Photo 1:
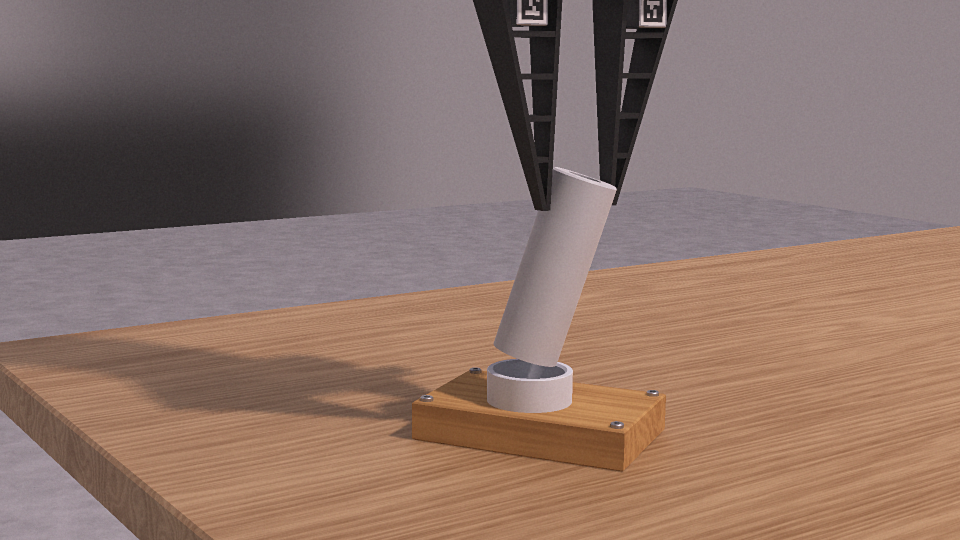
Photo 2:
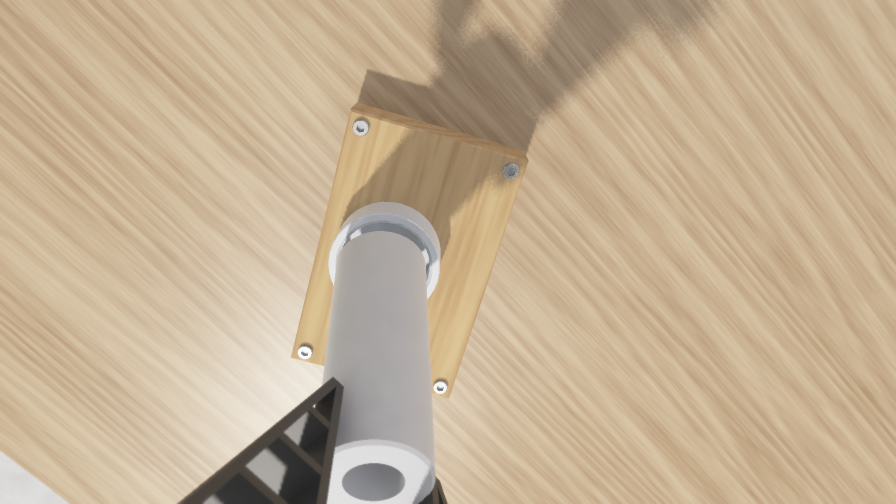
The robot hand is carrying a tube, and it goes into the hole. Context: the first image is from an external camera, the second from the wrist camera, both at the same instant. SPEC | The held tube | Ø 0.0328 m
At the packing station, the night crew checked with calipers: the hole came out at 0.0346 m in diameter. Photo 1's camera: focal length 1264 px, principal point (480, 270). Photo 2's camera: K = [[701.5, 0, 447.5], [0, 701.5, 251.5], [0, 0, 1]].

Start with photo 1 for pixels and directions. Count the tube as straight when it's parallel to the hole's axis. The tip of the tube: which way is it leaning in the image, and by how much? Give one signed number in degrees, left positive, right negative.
17°
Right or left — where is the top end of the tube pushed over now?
It is pushed over to the right.
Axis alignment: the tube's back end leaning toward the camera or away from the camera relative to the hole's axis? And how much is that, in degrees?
Away, 2°
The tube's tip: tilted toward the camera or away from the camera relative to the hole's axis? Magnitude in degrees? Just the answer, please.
Toward, 2°
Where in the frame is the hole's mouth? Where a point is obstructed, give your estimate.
(529, 368)
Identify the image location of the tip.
(524, 354)
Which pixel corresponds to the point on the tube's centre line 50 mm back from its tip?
(557, 258)
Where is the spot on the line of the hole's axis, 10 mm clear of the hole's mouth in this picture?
(530, 349)
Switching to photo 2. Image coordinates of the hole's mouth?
(384, 267)
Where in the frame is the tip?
(381, 267)
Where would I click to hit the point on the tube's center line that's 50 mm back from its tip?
(377, 366)
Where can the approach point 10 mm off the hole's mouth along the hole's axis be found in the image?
(381, 276)
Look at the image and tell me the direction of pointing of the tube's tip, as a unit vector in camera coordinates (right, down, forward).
[-0.05, -0.60, 0.80]
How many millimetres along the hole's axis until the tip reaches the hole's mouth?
7 mm
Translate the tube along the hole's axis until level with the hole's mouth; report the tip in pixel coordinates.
(383, 260)
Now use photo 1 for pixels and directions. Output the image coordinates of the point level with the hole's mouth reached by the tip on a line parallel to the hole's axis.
(524, 368)
